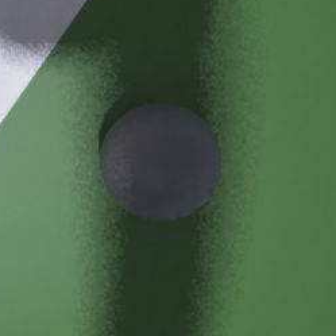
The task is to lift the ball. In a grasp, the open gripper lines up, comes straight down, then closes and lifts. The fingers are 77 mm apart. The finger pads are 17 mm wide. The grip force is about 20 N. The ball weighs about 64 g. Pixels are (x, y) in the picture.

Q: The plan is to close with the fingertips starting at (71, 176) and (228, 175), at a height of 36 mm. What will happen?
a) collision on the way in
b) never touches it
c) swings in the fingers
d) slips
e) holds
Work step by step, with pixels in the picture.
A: Way in: clear.
The fingers overlap it by 23 mm from their tips.
Width at the pads: 56 mm
Once gripped, the pads press on it about 10° from head-on.
Weight: about 64 g
Center of mass: (159, 161), 5 mm horizontally from the middle of where it's gripped
The pads can hold that.
Answer: e
